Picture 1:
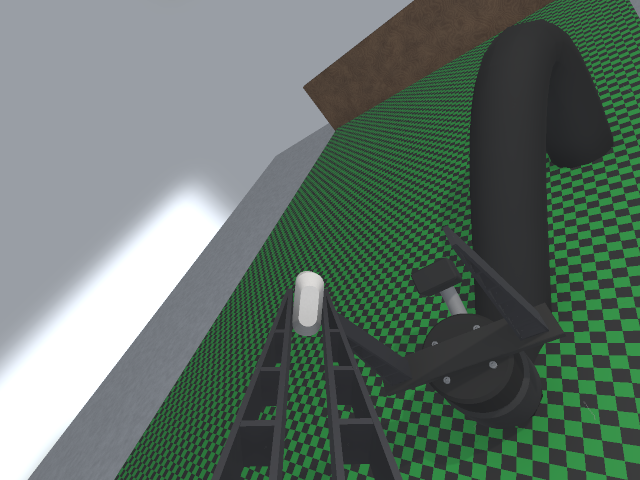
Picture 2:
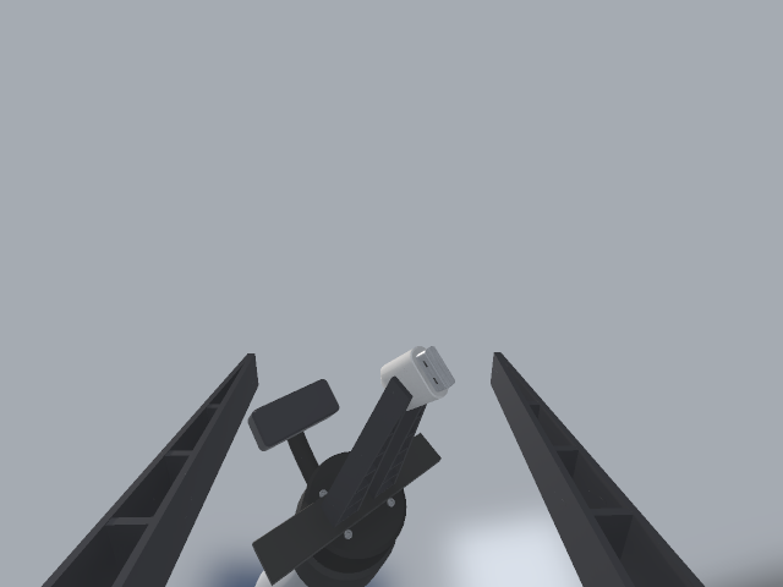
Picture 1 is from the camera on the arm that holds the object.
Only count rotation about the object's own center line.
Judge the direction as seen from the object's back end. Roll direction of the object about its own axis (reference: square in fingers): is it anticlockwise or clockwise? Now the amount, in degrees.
clockwise, 5°
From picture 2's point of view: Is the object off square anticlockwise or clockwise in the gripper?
anticlockwise
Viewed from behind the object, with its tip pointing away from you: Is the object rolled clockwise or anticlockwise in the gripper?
clockwise
